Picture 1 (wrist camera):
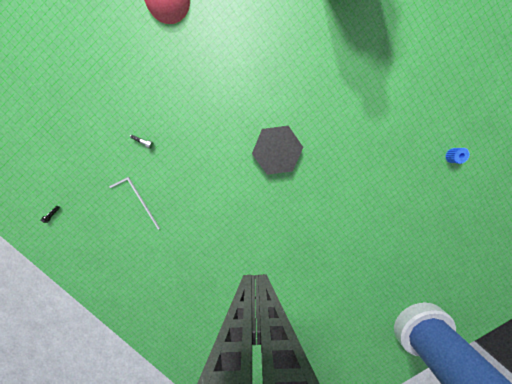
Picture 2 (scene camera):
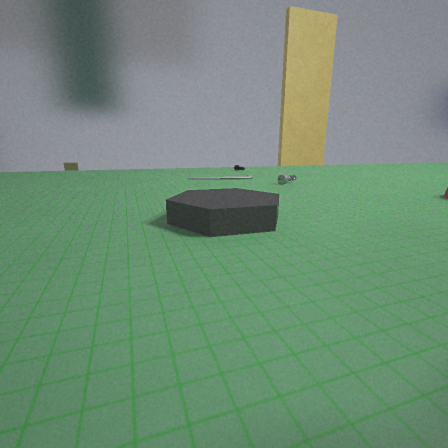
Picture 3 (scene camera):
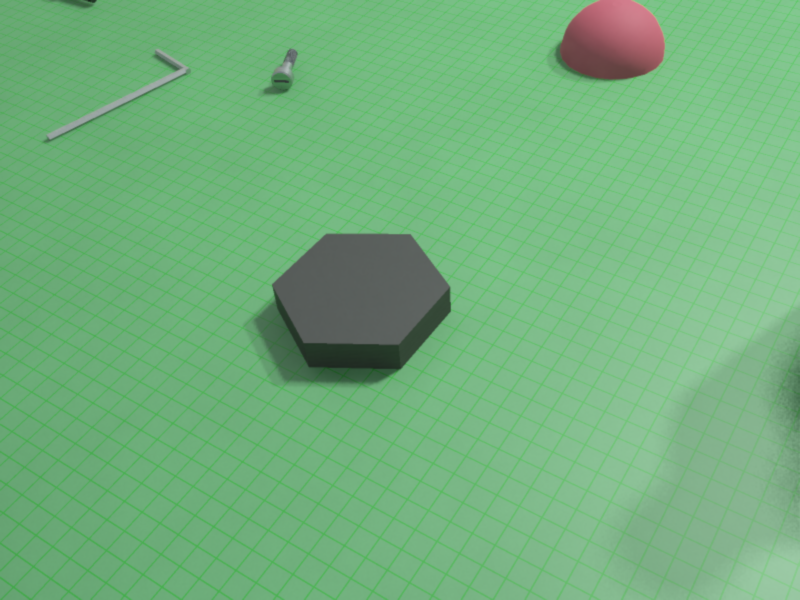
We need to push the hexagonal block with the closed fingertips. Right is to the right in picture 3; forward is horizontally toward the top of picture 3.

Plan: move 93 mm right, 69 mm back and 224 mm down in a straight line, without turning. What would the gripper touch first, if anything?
The table
